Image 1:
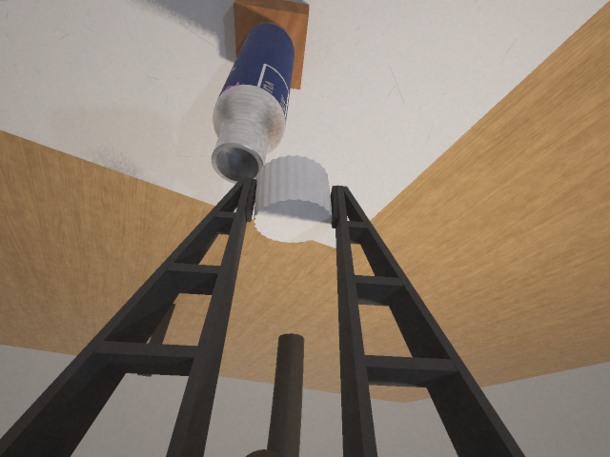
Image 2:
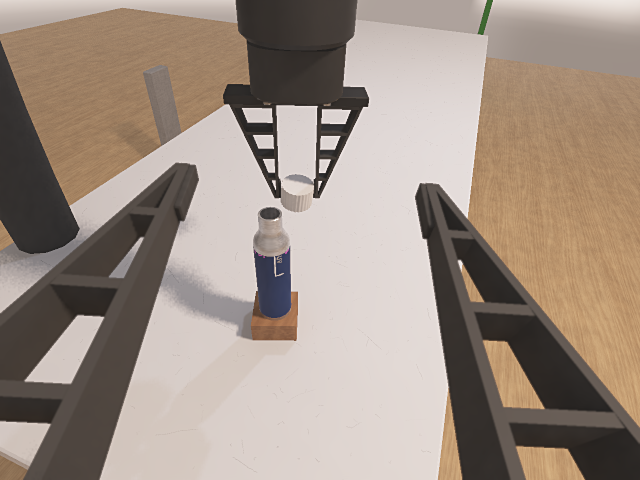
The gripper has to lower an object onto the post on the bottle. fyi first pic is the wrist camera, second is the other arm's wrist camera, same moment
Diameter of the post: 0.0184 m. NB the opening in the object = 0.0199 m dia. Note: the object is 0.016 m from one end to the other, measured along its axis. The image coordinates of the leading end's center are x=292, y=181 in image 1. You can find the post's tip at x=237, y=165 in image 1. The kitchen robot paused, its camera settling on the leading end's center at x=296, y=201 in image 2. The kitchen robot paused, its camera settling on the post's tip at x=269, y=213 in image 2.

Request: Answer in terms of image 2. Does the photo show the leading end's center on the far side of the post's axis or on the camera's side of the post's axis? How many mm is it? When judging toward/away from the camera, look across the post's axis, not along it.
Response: 1.9 mm to the far side

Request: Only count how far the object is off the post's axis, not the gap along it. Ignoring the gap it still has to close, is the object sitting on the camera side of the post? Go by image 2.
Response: No

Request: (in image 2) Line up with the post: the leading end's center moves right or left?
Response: left

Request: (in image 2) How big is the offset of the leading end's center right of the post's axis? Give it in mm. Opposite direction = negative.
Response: 20.0

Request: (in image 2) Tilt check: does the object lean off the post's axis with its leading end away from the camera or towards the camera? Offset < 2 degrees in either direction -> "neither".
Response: away

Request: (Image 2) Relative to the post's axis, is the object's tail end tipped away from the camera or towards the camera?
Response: towards

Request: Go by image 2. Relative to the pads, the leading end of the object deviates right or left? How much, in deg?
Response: 4 degrees left
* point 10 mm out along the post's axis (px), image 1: x=232, y=184
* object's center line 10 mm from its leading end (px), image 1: x=293, y=206
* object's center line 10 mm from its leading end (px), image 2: x=297, y=191
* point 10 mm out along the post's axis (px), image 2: x=269, y=202
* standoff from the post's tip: 9.4 mm
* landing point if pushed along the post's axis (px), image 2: x=296, y=211
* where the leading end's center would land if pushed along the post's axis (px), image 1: x=294, y=164

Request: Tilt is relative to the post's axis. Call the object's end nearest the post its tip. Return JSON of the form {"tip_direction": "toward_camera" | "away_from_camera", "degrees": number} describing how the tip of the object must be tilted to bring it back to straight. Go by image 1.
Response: {"tip_direction": "away_from_camera", "degrees": 7}

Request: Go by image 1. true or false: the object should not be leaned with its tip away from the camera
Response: false
